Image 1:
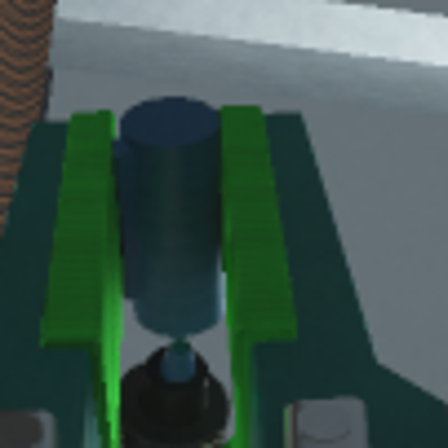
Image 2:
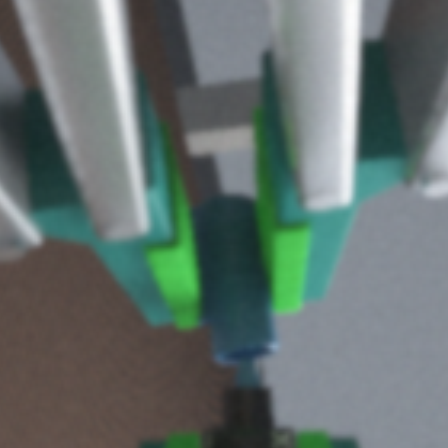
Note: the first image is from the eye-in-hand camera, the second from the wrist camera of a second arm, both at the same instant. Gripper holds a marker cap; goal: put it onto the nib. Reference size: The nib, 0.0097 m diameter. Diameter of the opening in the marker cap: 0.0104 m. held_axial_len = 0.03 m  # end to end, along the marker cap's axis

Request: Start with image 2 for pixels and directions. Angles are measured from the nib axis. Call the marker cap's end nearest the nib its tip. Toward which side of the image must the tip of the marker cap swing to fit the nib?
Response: Left

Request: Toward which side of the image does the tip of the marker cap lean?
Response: Right

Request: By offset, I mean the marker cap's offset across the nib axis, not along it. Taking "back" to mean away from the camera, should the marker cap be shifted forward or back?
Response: forward

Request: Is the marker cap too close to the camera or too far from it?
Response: Too far

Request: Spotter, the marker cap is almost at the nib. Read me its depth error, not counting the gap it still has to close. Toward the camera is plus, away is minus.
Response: -5.4 mm

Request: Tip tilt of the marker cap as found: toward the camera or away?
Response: As found, the tip is tilted 9° toward the camera.

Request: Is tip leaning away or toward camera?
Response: toward
